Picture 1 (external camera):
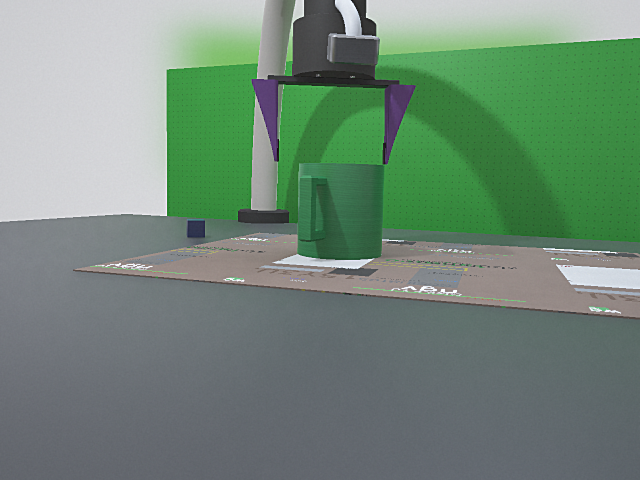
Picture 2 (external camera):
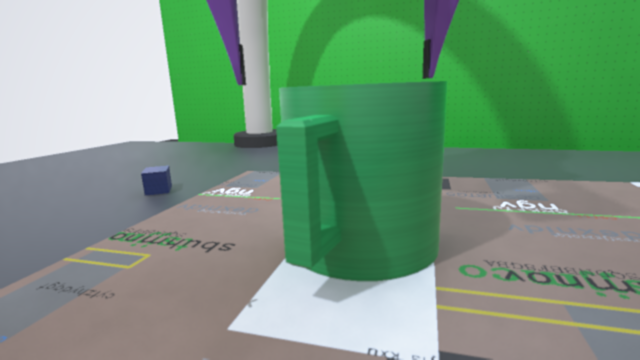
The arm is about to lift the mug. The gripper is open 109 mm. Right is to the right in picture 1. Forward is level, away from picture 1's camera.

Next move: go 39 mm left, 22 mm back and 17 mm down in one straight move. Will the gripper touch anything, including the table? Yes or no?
Yes
